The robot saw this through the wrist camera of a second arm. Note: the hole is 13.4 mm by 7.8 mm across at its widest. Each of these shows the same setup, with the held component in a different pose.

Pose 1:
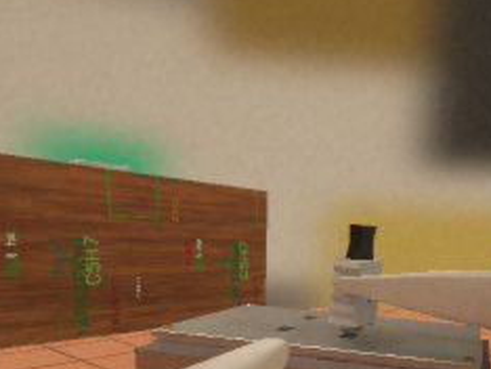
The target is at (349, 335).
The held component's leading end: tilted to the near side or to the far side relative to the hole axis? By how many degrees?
2 deg to the far side

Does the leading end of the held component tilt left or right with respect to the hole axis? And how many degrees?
3 deg left

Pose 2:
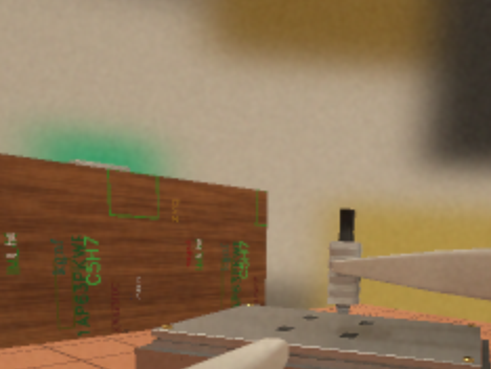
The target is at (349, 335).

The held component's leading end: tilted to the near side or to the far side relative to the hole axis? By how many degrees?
3 deg to the near side

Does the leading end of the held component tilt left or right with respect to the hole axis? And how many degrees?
0 deg

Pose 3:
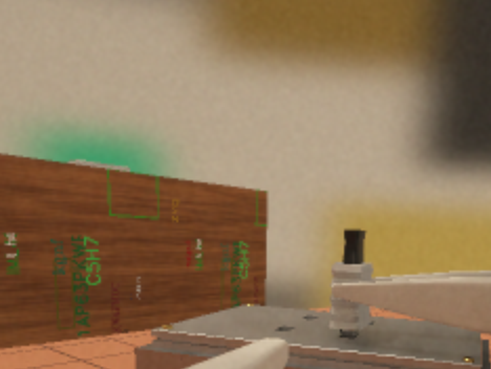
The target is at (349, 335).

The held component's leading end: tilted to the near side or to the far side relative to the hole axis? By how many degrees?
0 deg

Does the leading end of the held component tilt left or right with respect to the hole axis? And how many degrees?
0 deg

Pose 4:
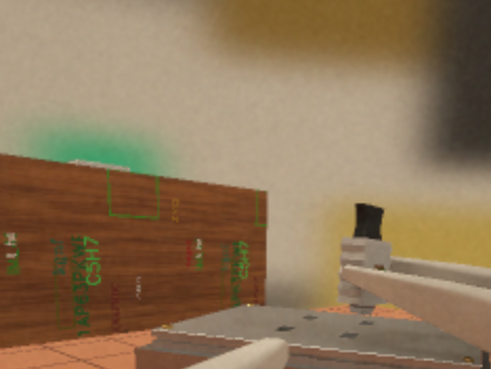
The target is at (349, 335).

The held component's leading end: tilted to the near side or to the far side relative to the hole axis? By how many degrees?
4 deg to the near side

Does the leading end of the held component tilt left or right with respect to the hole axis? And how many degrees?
1 deg left

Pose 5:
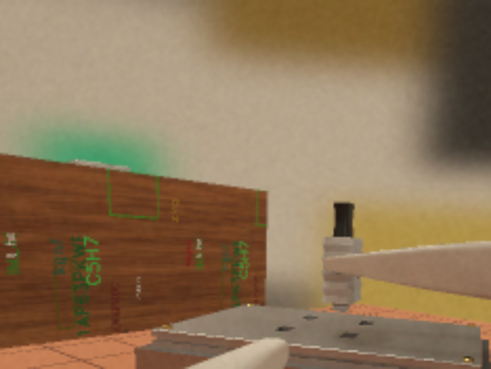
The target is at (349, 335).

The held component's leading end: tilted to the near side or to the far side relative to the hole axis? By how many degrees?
0 deg

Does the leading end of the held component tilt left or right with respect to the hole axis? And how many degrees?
2 deg right
